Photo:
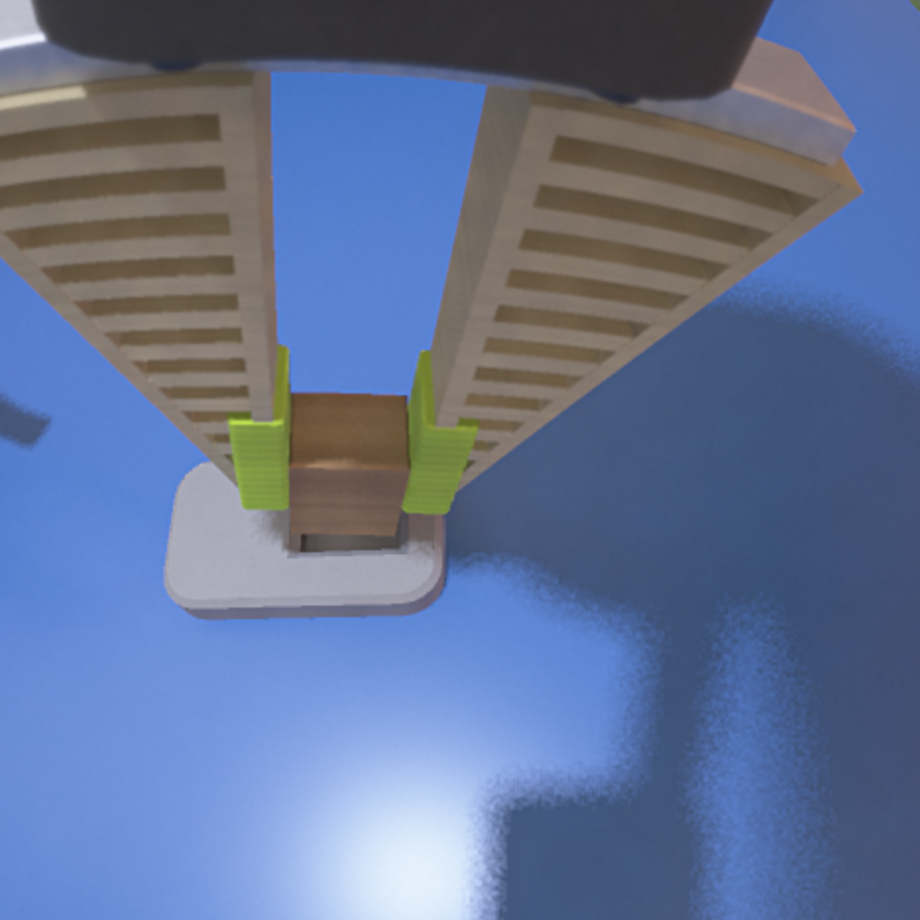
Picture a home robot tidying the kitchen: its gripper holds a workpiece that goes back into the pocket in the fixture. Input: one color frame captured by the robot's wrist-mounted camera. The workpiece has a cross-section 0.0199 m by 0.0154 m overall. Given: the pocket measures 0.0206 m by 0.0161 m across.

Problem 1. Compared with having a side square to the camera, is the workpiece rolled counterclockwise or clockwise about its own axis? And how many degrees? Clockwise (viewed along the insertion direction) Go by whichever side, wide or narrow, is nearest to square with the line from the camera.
4° counterclockwise
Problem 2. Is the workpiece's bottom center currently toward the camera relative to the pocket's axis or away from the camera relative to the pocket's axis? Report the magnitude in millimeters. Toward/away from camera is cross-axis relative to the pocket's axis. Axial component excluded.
0.8 mm toward
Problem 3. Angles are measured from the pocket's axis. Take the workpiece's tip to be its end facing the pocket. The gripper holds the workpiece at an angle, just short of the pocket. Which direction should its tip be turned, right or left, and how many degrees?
Right, 12 degrees
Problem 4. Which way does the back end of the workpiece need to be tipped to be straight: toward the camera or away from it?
The back end needs to be tipped away from the camera.
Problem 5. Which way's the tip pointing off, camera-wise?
Away from the camera.
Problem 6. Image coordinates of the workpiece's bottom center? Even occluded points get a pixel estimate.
(343, 500)
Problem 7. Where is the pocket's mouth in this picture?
(349, 511)
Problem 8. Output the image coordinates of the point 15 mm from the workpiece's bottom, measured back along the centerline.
(346, 461)
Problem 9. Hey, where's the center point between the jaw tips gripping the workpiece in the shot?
(345, 475)
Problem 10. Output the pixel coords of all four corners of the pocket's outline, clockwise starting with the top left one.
(302, 480), (399, 475), (398, 545), (297, 548)
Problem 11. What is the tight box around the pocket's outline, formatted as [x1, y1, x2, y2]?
[297, 475, 399, 548]
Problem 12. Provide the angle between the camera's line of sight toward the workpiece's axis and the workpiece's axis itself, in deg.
28
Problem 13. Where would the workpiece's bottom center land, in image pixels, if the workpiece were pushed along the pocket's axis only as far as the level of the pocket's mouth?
(348, 515)
